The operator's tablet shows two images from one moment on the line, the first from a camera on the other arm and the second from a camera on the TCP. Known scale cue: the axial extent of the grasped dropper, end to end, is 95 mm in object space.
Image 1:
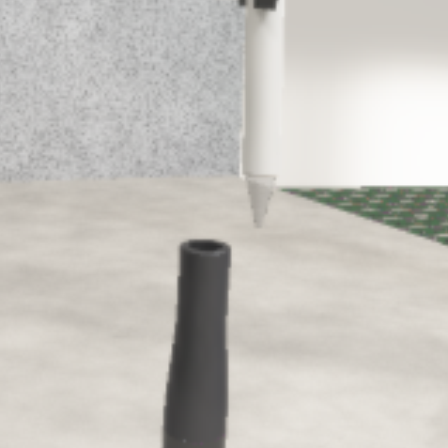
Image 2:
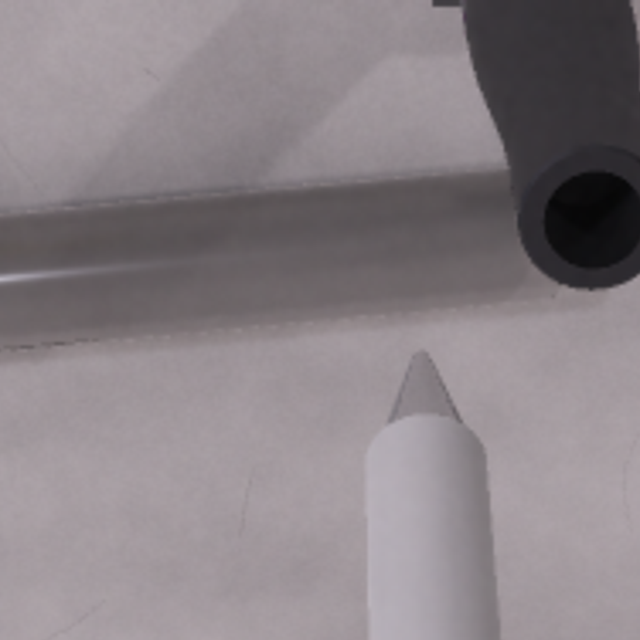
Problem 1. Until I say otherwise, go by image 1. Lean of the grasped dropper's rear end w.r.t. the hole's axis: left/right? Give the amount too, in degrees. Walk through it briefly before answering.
Tip at x=258, y=227
50 mm back along its center line: x=264, y=61
If it were straight, that would be at x=267, y=61
The difference has a component of 2.8 px left
At about 3.41 px/mm, that's 2.8 / 3.41 = 0.8 mm
Its rear end leans asin(0.8 / 50) = 1° that way, so its tip points right
=> 1° left
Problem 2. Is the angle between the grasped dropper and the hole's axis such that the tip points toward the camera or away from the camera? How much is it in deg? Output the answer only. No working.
9° toward
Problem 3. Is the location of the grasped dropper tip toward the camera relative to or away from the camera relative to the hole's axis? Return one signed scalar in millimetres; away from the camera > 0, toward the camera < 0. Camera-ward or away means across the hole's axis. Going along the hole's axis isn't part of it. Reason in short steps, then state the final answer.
Image 1: tip at x=258, y=227, hole at x=205, y=245
Image 2: tip at x=421, y=358, hole at x=594, y=220
Let g be the gap along the axis, d the offset away from image 1's camera, and s the offset to the right in image 1
s ≈ 15.2 mm
In image 1 it looks 6.2 mm out along the axis: 0.96 g + 0.28 d - 0.01 s = 6.2
In image 2 it looks 8.9 mm out along the axis: 0.41 g + 0.85 d - 0.34 s = 8.9
Solving: g = 2.1 mm, d = 15.5 mm
=> +15.5
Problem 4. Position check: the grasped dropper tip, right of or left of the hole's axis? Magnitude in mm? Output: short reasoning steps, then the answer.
Tip at x=258, y=227, hole at x=205, y=245
Gap along the axis ≈ 2.1 mm
Pushed straight in, it lands at x=258, y=234
Its miss has a component of 51.6 px right
Scale that way ≈ 3.41 px/mm
Offset = 51.6 / 3.41 = 15.1 mm
=> 15.1 mm right
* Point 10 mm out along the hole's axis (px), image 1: x=207, y=211
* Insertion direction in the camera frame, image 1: [-0.01, 0.94, 0.34]
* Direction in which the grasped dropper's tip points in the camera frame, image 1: [-0.02, 0.98, 0.19]
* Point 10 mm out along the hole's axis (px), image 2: x=605, y=265
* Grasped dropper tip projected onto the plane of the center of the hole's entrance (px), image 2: x=420, y=348
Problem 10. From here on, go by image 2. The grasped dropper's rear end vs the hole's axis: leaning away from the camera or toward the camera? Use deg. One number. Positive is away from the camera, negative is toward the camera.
+9
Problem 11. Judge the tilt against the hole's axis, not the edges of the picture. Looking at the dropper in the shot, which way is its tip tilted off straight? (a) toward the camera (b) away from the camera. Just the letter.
a
